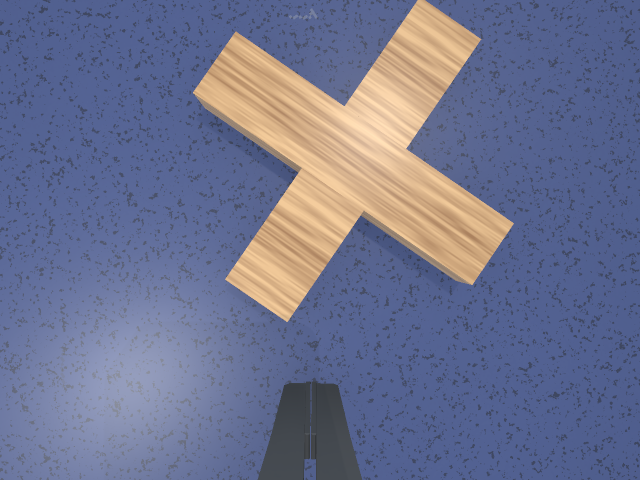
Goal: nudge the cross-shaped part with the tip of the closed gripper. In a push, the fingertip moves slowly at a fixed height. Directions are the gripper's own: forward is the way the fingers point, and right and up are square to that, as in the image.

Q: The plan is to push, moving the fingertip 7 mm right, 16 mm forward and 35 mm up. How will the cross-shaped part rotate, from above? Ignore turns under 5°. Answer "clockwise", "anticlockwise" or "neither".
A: clockwise
